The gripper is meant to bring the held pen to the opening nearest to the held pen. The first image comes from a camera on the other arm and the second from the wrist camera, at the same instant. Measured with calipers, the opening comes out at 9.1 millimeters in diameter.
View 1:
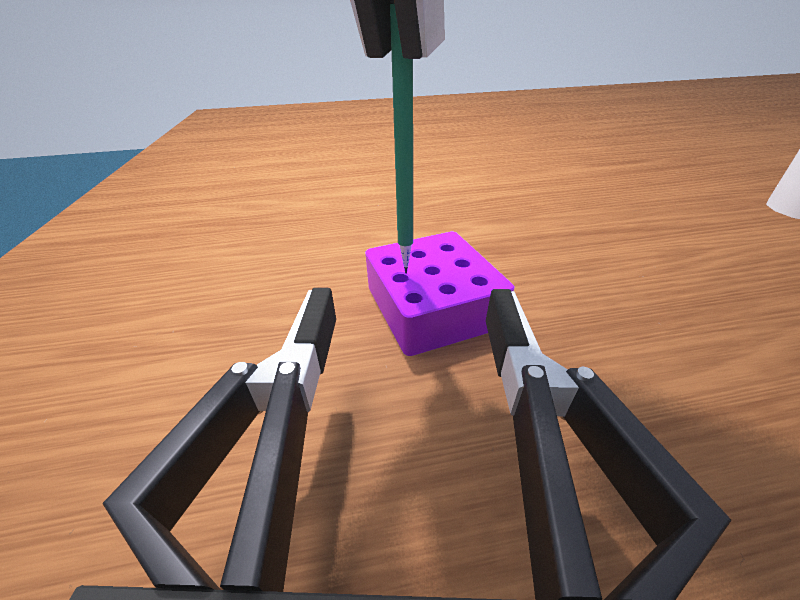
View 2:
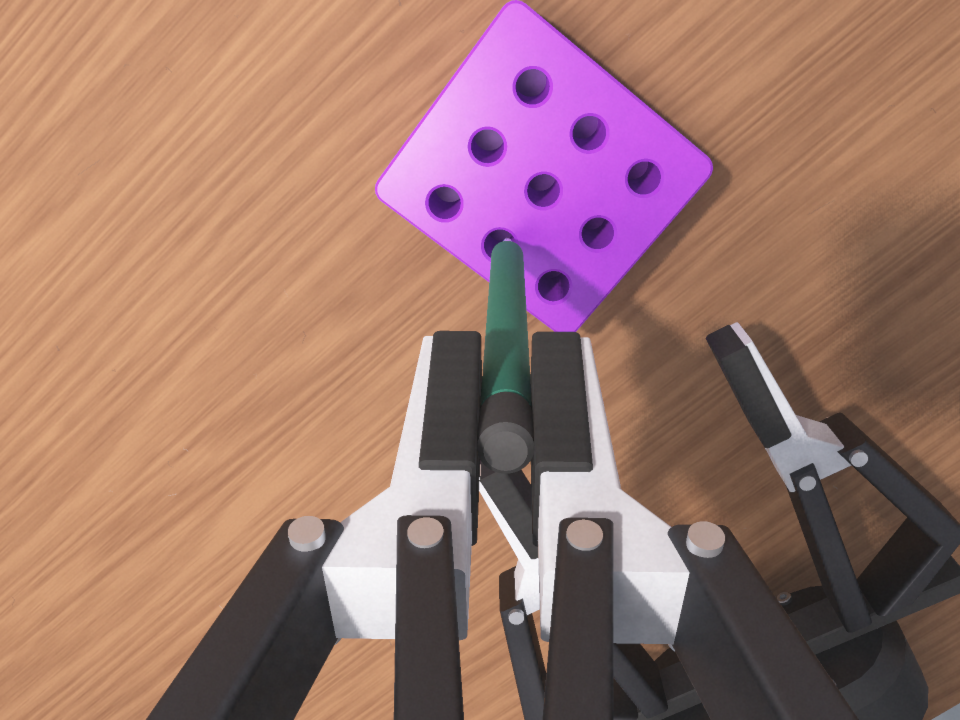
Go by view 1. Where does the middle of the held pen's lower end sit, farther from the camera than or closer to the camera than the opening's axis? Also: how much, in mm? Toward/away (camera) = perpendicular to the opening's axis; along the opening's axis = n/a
1.1 mm farther
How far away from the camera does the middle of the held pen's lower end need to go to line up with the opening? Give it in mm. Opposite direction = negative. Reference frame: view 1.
-1.1
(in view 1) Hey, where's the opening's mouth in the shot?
(400, 277)
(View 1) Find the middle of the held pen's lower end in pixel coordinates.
(406, 273)
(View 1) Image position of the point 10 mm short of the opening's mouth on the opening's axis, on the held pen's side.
(400, 262)
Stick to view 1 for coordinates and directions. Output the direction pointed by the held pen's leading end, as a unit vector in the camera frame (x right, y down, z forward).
[0.02, 0.79, 0.62]
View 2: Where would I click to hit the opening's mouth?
(499, 245)
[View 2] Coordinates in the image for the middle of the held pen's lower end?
(507, 238)
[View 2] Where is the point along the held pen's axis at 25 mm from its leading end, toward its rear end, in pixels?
(507, 261)
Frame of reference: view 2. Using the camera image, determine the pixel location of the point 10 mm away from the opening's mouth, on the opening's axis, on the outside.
(499, 254)
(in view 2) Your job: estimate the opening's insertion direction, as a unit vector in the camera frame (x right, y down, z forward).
[0.03, -0.36, 0.93]
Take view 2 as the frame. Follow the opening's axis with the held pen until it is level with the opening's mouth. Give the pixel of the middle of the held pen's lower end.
(507, 237)
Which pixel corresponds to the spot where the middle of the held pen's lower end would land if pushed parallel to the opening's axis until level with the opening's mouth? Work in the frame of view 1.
(406, 275)
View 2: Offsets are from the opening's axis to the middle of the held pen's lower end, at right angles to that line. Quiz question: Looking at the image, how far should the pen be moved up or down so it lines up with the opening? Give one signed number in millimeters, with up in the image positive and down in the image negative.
-2.6 mm
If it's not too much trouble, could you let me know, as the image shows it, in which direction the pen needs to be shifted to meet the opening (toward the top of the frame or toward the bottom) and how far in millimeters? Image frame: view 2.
Toward the bottom of the frame, 2.6 mm
